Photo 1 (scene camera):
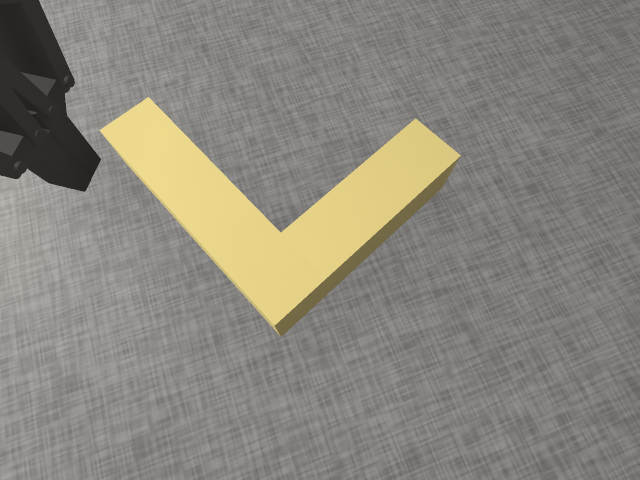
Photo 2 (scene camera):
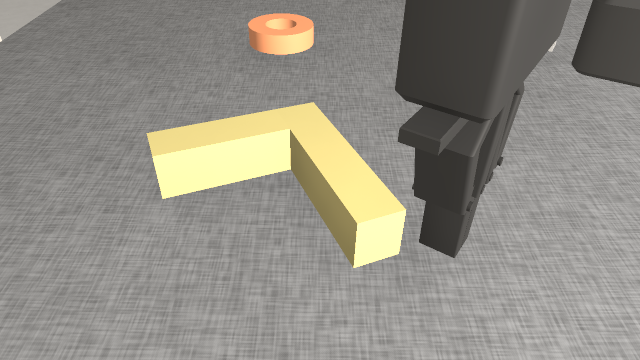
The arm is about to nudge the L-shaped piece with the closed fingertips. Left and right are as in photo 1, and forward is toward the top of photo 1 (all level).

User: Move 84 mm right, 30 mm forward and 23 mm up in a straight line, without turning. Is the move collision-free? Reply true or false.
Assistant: false
